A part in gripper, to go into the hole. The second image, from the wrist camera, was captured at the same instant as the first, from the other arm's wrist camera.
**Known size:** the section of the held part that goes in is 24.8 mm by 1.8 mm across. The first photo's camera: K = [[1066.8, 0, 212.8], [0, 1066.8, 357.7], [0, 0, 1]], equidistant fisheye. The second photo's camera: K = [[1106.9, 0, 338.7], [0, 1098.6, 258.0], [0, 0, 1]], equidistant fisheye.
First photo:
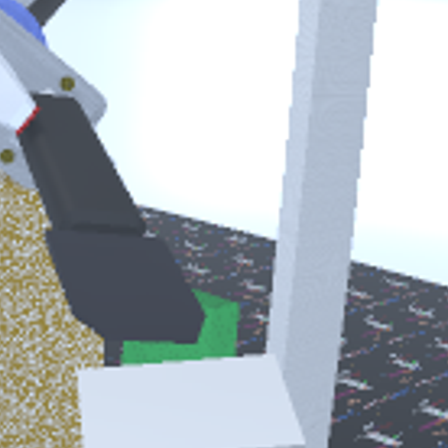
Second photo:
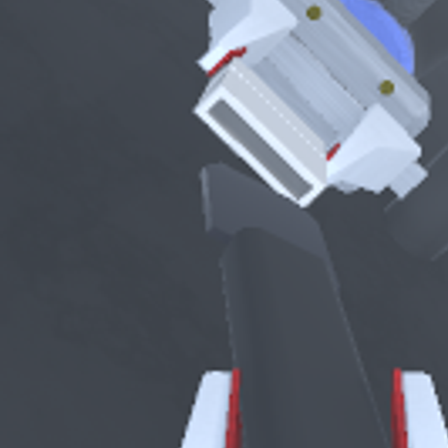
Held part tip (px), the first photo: [152, 340]
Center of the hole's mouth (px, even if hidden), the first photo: [176, 381]
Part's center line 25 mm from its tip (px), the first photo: [118, 267]
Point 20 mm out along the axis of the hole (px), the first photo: [162, 315]
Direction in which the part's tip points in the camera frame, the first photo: [0.31, 0.56, -0.77]
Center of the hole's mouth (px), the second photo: [260, 149]
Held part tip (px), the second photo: [256, 183]
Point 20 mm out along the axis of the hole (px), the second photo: [254, 174]
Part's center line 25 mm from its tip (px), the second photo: [268, 233]
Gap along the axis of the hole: 15.6 mm
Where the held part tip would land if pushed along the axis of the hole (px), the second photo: [261, 163]
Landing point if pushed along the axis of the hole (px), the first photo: [162, 393]

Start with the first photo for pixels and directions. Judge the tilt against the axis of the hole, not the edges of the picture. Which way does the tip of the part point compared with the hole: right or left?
Right

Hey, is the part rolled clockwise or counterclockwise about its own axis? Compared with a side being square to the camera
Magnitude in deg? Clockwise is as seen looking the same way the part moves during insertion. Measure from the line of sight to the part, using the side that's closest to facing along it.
34° counterclockwise

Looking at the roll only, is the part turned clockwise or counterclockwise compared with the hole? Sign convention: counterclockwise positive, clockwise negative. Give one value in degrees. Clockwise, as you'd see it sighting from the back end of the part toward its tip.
+14

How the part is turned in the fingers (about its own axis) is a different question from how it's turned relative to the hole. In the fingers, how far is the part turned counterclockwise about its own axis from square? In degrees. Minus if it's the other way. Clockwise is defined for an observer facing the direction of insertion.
-31

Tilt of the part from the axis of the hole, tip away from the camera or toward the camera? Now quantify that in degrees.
3° away
